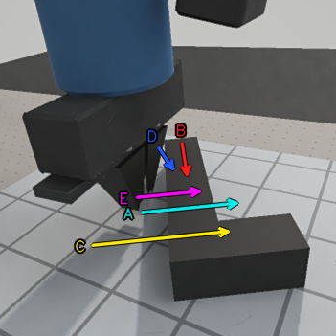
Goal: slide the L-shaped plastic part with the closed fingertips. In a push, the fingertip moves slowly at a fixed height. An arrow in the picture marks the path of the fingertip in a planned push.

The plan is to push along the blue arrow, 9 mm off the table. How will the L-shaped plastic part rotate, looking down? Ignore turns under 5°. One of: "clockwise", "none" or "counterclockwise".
none
